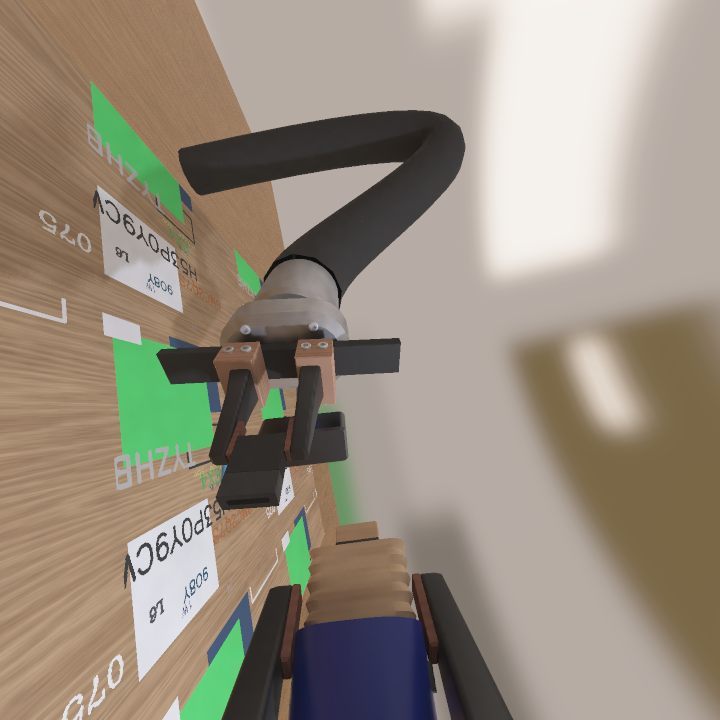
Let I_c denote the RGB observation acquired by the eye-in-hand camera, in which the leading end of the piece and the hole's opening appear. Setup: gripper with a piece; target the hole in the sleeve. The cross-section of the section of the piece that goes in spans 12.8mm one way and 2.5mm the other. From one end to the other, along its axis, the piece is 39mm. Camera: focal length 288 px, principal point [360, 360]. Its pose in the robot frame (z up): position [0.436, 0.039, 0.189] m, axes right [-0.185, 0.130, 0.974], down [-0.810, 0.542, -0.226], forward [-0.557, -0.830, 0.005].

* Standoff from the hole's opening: 7 mm
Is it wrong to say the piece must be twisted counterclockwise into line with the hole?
Yes
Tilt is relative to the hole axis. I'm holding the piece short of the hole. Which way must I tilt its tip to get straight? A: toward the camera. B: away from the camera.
B
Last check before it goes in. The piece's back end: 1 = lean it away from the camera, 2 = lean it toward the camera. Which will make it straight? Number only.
2
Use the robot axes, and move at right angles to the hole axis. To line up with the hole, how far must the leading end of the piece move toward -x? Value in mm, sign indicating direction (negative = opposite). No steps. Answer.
-11
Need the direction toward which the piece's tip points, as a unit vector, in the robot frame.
[0.07, -0.99, 0.10]
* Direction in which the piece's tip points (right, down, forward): [-0.05, -0.62, 0.78]
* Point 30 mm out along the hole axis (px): [214, 629]
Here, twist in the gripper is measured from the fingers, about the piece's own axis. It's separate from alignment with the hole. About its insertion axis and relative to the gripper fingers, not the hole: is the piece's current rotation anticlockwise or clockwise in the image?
anticlockwise
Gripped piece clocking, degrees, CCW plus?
+10°
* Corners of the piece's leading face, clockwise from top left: [336, 526], [375, 520], [376, 523], [338, 529]
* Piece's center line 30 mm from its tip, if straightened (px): [365, 664]
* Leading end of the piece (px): [356, 525]
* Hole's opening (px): [248, 501]
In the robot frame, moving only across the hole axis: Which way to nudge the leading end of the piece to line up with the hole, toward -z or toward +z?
-z
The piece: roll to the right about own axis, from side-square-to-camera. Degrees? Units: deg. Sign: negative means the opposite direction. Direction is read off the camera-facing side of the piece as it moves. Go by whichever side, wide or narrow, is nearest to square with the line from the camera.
-10
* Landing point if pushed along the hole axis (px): [355, 503]
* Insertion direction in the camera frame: [-0.07, -0.56, 0.83]
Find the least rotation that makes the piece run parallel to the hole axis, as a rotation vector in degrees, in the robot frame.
[2, 0, -4]
